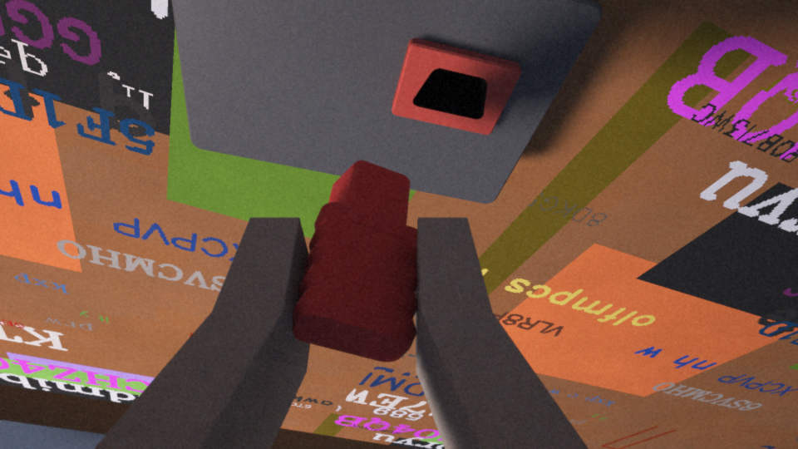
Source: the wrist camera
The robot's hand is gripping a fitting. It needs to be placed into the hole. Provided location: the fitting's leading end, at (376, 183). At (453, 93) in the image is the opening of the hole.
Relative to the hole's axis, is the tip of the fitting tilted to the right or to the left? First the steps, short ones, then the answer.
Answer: Tip at (376, 183)
30 mm back along its center line: (355, 311)
If it were straight, that would be at (363, 313)
The difference has a component of 8.0 px to the left
At about 6.09 px/mm, that's 8.0 / 6.09 = 1.3 mm
Its rear end leans asin(1.3 / 30) = 2° that way, so its tip points to the right
=> Right

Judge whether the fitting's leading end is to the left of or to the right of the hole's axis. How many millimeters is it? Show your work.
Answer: Tip at (376, 183), hole at (453, 93)
Gap along the axis ≈ 20.6 mm
Pushed straight in, it lands at (382, 120)
Its miss has a component of 71.0 px to the left
Scale that way ≈ 4.43 px/mm
Offset = 71.0 / 4.43 = 16.0 mm
=> Left, 16.0 mm

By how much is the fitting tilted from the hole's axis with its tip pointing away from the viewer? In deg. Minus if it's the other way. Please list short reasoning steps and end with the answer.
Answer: Tip at (376, 183)
30 mm back along its center line: (355, 311)
If it were straight, that would be at (363, 313)
The difference has a component of 1.2 px toward the viewer
At about 3.08 px/mm, that's 1.2 / 3.08 = 0.4 mm
Its rear end leans asin(0.4 / 30) = 1° that way, so its tip points away from the viewer
=> 1

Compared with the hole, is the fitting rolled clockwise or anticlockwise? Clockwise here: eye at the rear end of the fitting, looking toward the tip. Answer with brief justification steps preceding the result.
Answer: Across its tip, its midline runs from (341, 171) to (409, 195)
Matched to the hole, that would run from (340, 175) to (411, 191)
So it's rolled about 9° clockwise
=> Clockwise

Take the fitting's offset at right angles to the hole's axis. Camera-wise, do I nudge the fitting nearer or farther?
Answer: nearer

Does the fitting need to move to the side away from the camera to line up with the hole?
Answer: No

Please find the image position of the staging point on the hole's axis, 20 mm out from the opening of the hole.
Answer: (457, 155)
